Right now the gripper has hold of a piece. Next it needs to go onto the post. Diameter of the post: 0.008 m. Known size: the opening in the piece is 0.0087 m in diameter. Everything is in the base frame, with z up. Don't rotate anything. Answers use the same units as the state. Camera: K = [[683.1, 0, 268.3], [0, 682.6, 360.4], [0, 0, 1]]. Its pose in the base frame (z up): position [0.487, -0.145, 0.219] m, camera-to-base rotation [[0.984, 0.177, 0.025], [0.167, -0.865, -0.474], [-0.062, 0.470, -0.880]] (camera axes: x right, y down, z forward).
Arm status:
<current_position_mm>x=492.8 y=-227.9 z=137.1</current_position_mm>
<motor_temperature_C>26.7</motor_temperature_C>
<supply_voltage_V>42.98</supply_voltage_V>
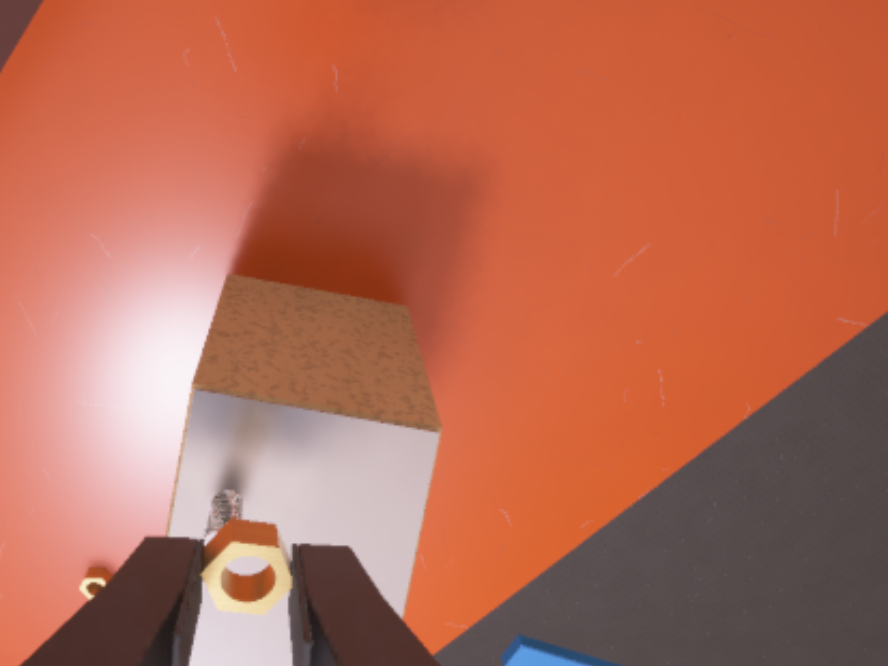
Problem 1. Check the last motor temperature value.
26.7 C
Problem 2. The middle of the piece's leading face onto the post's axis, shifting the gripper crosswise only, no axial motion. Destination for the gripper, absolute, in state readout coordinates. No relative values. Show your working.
Now at x=492.8 y=-227.9 z=137.1
Move by x=-4.5 y=-8.5 z=3.7
x: 492.8 - 4.5 = 488.3
y: -227.9 - 8.5 = -236.4
z: 137.1 + 3.7 = 140.8
Answer: x=488.3 y=-236.4 z=140.8
